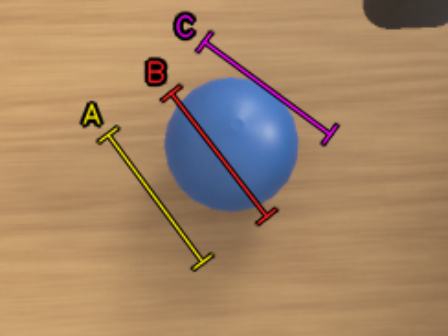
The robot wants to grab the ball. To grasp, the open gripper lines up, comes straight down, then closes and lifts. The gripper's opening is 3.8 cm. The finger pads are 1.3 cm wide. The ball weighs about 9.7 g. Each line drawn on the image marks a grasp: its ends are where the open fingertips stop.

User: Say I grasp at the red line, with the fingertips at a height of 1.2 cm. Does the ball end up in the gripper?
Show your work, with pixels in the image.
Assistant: Open fingertips: (171, 93) and (266, 216)
Way in: clear.
The fingers overlap it by 2.0 cm from their tips.
Width at the pads: 3.0 cm
Once gripped, the pads press on it head-on.
Weight: about 9.7 g
Center of mass: (231, 144), 0.3 cm horizontally from the middle of where it's gripped
The pads can hold that.
Answer: Yes
